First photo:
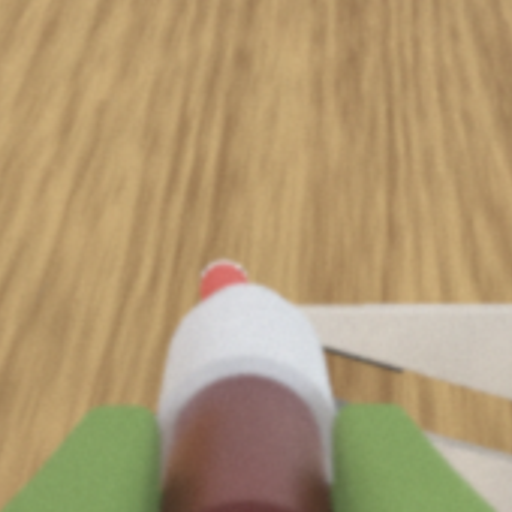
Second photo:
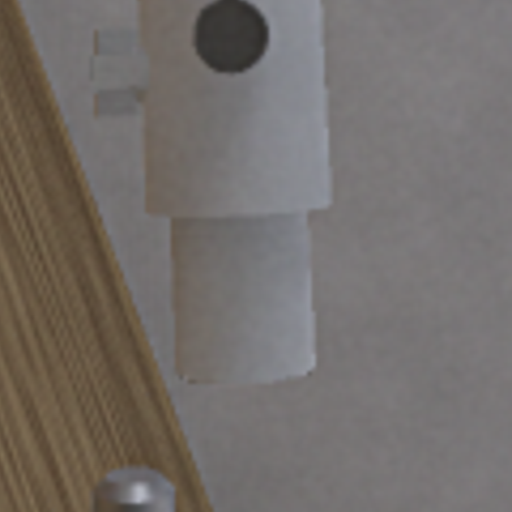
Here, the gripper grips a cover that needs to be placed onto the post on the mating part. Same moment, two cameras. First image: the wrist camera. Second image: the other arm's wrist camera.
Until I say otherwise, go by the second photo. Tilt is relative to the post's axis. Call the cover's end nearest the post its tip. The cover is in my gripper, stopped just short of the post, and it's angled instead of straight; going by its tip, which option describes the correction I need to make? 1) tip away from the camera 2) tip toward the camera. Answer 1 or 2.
1

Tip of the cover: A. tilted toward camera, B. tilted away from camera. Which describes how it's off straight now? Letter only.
A

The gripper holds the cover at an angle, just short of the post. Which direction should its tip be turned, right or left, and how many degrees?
Left, 3 degrees

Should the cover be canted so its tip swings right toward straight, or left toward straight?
Left

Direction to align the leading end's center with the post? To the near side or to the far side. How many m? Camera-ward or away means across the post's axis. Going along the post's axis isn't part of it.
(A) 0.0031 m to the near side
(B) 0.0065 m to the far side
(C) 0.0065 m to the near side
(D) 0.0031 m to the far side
A

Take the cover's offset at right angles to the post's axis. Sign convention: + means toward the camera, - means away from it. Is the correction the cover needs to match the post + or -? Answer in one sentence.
The correction is +.

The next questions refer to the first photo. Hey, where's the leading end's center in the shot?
(245,335)

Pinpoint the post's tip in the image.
(243,403)

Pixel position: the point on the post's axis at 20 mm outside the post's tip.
(249,441)

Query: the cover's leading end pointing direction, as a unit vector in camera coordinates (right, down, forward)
[-0.05, -0.24, 0.97]

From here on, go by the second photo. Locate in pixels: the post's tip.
(133,475)

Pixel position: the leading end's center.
(245,370)

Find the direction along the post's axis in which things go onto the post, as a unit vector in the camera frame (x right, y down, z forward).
[0.00, 1.00, -0.08]

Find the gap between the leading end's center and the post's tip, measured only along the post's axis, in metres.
0.0091

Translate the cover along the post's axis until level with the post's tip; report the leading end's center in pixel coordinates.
(245,464)

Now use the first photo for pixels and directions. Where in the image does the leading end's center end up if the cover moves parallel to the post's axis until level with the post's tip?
(242,322)
